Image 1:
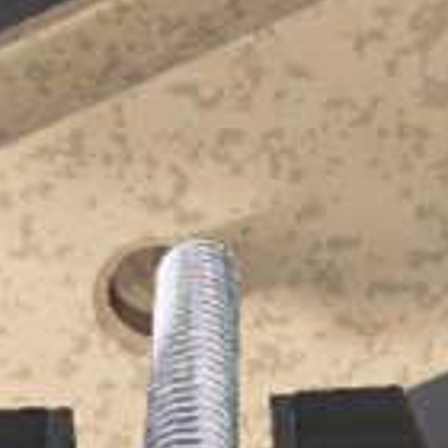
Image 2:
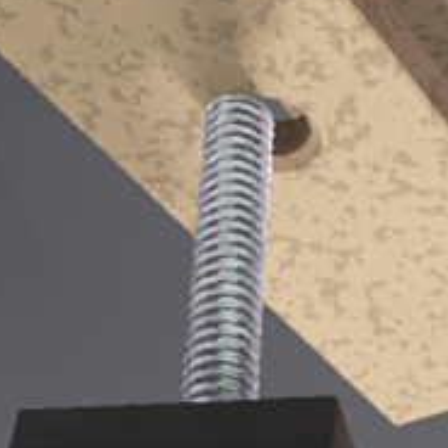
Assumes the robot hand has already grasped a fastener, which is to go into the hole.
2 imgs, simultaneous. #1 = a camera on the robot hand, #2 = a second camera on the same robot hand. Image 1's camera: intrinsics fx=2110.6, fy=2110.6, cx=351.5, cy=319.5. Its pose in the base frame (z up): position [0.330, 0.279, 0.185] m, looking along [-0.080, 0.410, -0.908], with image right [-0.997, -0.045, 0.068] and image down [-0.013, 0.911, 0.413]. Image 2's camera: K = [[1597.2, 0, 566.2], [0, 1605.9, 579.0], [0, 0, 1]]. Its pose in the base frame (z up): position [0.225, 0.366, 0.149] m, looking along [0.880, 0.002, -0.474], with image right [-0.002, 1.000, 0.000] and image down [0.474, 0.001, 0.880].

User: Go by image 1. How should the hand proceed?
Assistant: Swing the fastener's tail end 2.4 degrees to the near side, pivoting on its tip. Move the fastener 2.9 mm left and 2.1 mm to the far side. Then slide it straight in.

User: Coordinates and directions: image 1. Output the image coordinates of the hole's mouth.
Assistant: (158, 298)

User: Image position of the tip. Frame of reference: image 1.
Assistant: (200, 274)

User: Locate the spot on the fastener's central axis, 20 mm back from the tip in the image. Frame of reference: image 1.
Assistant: (192, 412)

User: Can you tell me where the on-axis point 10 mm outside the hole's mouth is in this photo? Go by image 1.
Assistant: (156, 358)

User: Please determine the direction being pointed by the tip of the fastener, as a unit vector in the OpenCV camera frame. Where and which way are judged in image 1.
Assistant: [-0.04, -0.45, 0.89]

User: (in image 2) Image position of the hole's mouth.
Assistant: (268, 135)

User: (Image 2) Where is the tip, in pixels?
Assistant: (238, 115)

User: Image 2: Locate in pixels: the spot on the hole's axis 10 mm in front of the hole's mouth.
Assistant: (258, 223)

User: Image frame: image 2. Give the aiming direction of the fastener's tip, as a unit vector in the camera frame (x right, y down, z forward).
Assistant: [-0.04, -0.89, 0.45]

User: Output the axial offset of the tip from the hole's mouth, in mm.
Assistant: 0.5 mm

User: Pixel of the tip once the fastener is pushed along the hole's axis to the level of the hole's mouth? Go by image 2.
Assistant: (239, 111)

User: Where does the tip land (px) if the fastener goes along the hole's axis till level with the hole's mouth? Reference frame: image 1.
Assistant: (200, 271)

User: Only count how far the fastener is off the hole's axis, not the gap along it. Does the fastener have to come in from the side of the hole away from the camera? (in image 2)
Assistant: No

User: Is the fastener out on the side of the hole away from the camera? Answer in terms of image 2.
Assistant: No

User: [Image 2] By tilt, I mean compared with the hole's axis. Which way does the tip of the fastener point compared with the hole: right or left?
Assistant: Left

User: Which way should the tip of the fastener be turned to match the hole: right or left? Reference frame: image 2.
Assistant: Right
